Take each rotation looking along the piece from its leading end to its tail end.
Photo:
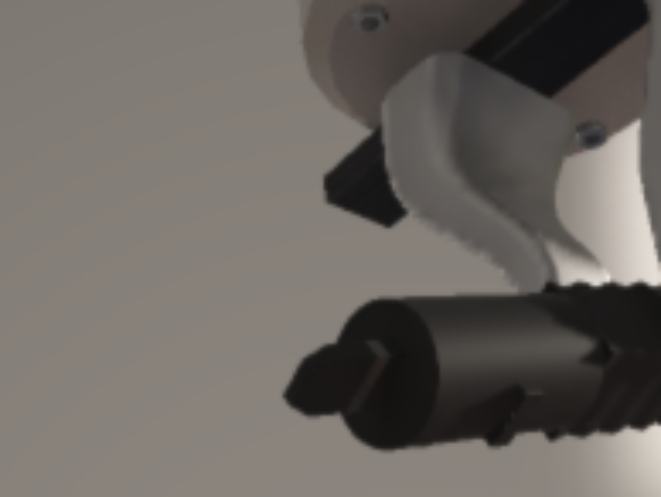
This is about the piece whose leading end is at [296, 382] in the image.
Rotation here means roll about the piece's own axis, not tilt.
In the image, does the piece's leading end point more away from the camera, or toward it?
Toward
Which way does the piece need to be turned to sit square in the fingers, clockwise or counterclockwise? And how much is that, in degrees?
Clockwise, 20°
